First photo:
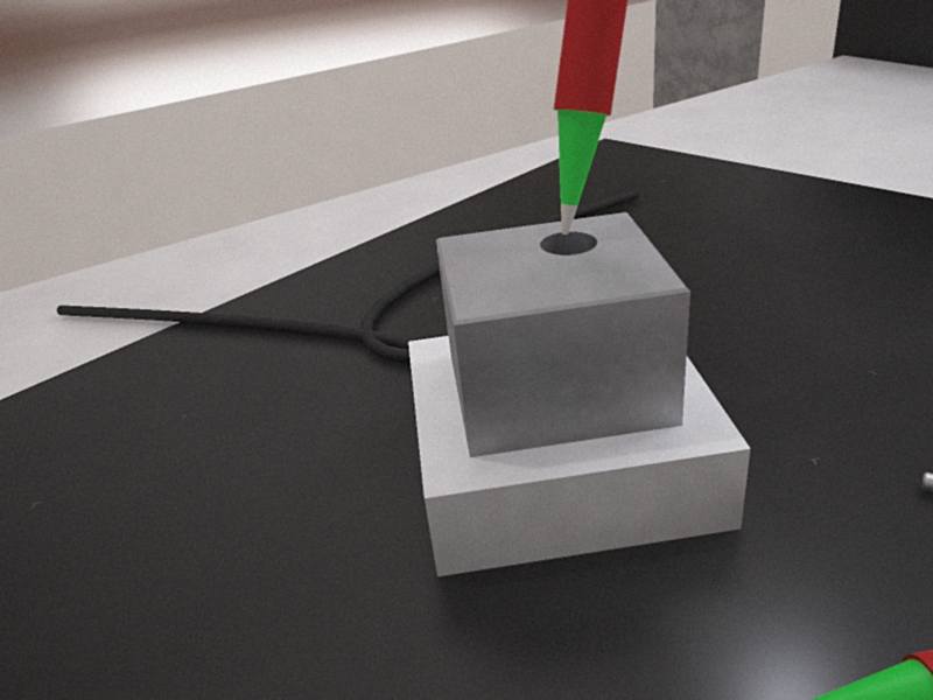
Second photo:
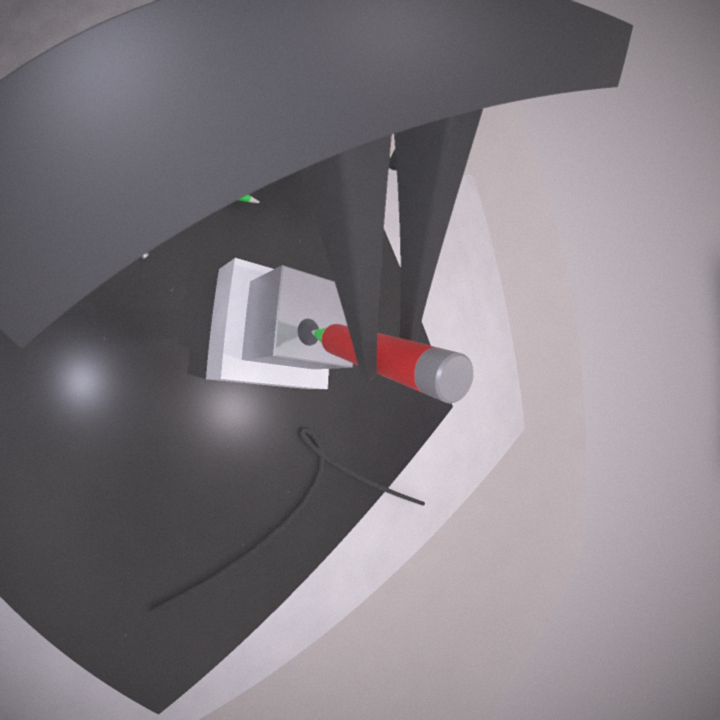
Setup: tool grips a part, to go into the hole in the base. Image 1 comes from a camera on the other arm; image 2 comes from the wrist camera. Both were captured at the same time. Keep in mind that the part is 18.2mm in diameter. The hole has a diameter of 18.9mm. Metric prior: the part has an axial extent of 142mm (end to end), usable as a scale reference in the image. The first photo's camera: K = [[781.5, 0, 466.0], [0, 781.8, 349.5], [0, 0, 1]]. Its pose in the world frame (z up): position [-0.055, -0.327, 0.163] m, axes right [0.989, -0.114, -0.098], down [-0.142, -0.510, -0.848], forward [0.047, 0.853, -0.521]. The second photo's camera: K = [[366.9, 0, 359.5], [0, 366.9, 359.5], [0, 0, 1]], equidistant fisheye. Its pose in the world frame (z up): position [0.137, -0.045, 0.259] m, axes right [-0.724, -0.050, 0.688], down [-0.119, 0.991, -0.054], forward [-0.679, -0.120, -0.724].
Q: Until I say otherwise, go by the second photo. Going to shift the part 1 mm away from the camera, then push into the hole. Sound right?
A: Not yet. That move goes the wrong way. Tilt the part's back end 10 degrees up in the image and 18 degrees away from the camera, pivoting on its leading end. Move the part 1 mm toward the camera. Then slide it straight in.
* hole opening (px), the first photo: x=568, y=243
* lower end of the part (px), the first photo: x=565, y=234
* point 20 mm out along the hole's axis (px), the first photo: x=566, y=185
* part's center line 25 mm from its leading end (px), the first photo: x=575, y=156
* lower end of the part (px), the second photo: x=312, y=331
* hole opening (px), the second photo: x=308, y=332
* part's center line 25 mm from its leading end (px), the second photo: x=326, y=336
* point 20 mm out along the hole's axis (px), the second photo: x=326, y=328
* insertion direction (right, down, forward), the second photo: [-0.69, 0.05, 0.72]
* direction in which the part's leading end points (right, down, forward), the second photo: [-0.46, -0.18, 0.87]
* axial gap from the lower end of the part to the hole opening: 3 mm
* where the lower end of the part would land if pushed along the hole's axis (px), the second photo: x=310, y=332
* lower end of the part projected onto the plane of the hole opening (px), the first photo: x=565, y=243
